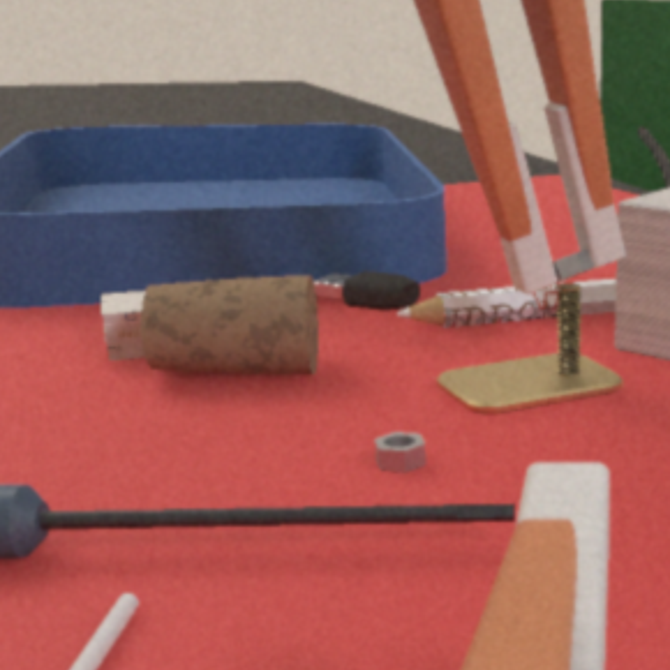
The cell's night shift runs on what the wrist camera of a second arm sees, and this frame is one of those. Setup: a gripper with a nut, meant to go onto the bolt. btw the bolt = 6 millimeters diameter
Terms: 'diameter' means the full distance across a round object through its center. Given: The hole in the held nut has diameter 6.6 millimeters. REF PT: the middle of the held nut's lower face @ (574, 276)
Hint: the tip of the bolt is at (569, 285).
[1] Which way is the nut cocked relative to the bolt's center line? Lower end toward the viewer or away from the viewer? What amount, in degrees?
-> Toward, 15°
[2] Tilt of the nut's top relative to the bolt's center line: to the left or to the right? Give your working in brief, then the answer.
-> Lower end at (574, 276)
10 mm back along its center line: (559, 238)
If it were straight, that would be at (574, 236)
The difference has a component of 15.3 px to the left
At about 4.09 px/mm, that's 15.3 / 4.09 = 3.7 mm
Its top leans asin(3.7 / 10) = 22° that way, so its lower end points to the right
Answer: Left
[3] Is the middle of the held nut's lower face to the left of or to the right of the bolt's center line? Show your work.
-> Lower end at (574, 276), bolt at (569, 285)
Gap along the axis ≈ 2.2 mm
Pushed straight on, it lands at (574, 284)
Its miss has a component of 4.7 px to the right
Scale that way ≈ 4.06 px/mm
Offset = 4.7 / 4.06 = 1.2 mm
Answer: Right
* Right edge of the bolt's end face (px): (581, 285)
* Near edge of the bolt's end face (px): (569, 288)
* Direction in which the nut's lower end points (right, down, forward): [0.36, 0.93, 0.09]
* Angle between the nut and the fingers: 22°
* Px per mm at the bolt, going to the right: 4.1
